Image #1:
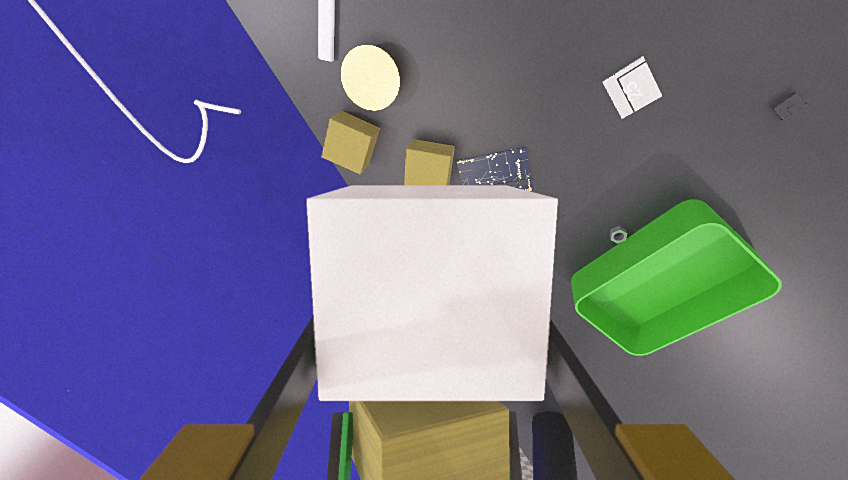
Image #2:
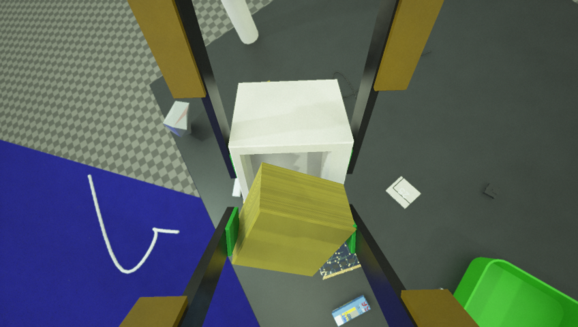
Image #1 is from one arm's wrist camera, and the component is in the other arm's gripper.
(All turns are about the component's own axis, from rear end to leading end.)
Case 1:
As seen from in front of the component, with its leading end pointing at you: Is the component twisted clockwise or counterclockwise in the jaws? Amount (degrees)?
Counterclockwise, 22.3 degrees
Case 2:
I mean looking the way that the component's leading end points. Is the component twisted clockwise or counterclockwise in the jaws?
Clockwise
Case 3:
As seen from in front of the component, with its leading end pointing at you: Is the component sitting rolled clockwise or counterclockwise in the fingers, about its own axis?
Counterclockwise
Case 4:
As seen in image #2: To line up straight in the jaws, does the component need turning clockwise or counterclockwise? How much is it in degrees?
Counterclockwise, 22.3 degrees
